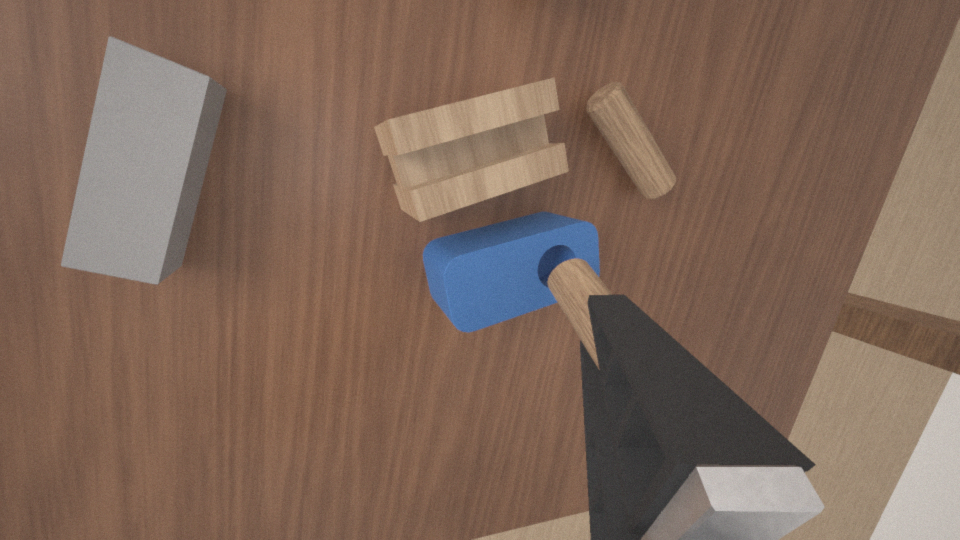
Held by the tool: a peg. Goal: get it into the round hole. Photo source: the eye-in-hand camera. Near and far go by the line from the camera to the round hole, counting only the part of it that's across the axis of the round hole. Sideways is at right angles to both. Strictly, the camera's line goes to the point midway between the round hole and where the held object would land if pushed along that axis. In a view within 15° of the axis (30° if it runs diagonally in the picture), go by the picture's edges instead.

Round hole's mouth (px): (557, 267)
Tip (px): (566, 274)
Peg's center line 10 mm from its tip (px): (578, 290)
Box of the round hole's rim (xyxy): [537, 245, 576, 288]
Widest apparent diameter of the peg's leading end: 37 px
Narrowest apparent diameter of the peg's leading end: 24 px
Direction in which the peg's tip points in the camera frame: [-0.26, -0.61, 0.74]
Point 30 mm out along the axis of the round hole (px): (603, 288)
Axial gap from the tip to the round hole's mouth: 9.2 mm
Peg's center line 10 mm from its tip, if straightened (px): (582, 281)
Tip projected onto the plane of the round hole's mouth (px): (554, 268)
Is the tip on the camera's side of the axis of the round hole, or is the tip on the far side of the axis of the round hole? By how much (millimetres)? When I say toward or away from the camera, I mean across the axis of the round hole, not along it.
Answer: 1.1 mm to the camera's side
